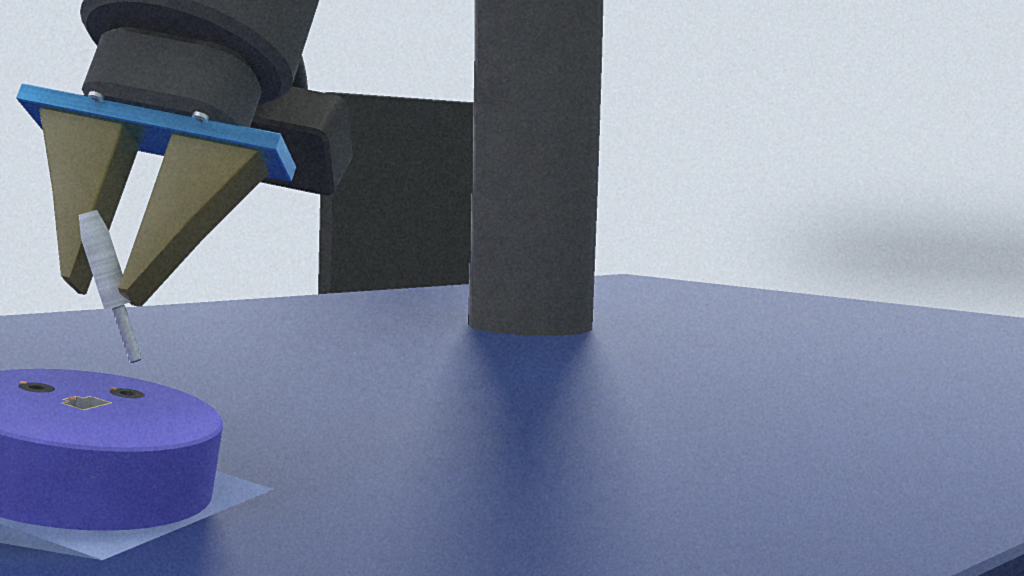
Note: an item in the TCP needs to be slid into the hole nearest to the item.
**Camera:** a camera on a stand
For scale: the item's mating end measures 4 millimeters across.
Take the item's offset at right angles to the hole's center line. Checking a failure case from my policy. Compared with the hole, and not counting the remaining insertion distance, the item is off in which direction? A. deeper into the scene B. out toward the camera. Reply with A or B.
A

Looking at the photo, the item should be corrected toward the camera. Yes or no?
Yes

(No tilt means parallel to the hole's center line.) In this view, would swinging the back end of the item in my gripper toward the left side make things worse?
Yes

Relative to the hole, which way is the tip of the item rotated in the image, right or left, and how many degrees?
Right, 25 degrees

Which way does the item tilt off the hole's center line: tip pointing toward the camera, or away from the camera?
Toward

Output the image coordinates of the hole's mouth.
(127, 393)

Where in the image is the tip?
(136, 361)

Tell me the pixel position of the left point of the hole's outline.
(119, 392)

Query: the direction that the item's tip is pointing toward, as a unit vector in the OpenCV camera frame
[0.27, 0.95, 0.13]

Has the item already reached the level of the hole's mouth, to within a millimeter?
No

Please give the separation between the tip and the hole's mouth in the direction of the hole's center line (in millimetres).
9.4 mm

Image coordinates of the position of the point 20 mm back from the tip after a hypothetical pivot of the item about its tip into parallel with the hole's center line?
(145, 297)

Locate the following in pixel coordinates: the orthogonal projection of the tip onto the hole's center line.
(131, 363)
